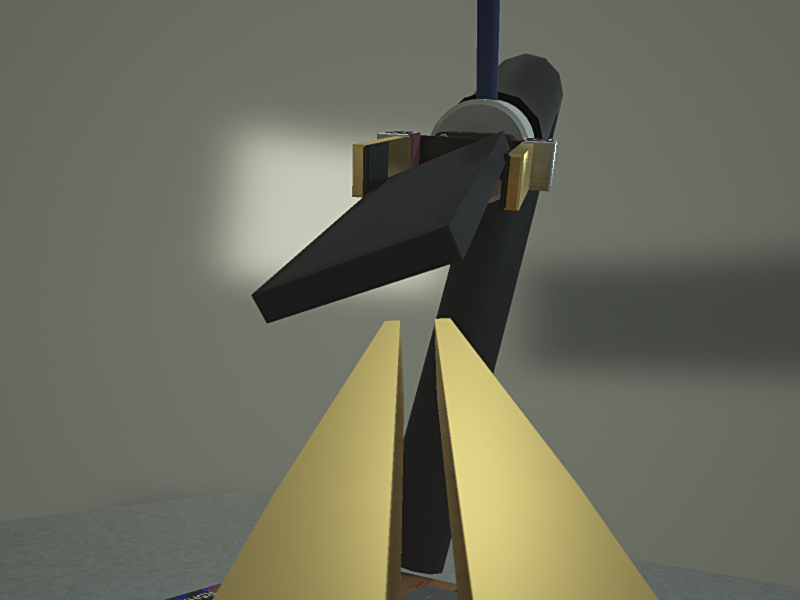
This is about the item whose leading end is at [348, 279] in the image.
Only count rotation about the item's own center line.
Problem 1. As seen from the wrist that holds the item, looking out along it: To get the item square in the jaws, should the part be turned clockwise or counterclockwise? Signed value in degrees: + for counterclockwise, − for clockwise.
24.9
